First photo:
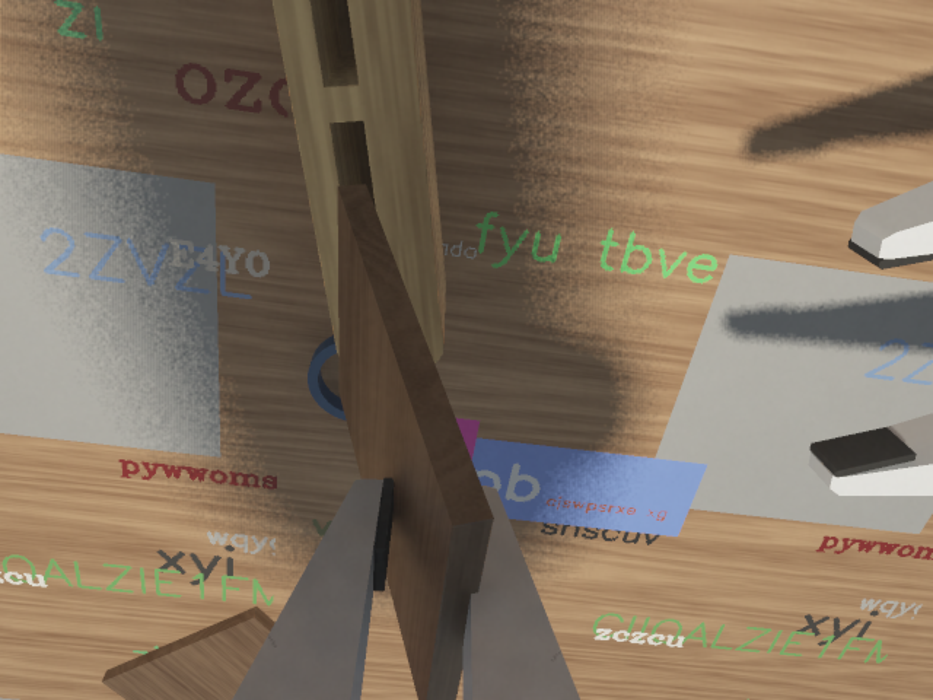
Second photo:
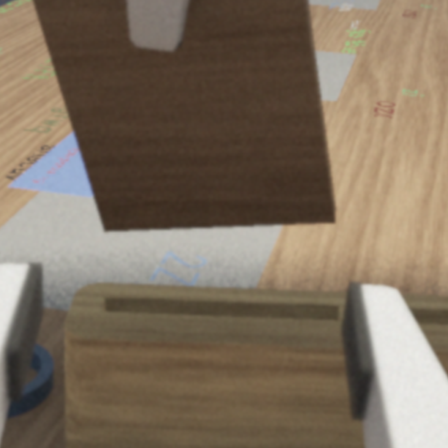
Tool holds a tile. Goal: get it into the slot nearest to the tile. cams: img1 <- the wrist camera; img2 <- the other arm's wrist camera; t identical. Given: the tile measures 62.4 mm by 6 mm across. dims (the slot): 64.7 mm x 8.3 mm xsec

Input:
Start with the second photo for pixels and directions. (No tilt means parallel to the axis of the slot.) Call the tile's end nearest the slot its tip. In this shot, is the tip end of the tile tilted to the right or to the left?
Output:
It's tilted to the right.
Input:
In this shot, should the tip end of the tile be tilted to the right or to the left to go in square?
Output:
It should be tilted to the left.
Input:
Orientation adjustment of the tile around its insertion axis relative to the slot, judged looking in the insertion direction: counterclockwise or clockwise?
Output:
counterclockwise
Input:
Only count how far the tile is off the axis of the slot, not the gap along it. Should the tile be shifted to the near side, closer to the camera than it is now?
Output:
Yes
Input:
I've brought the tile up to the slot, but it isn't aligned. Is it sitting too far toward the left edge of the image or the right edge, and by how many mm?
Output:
The left edge, 2 mm
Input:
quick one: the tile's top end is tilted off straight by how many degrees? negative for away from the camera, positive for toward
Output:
+16.2°
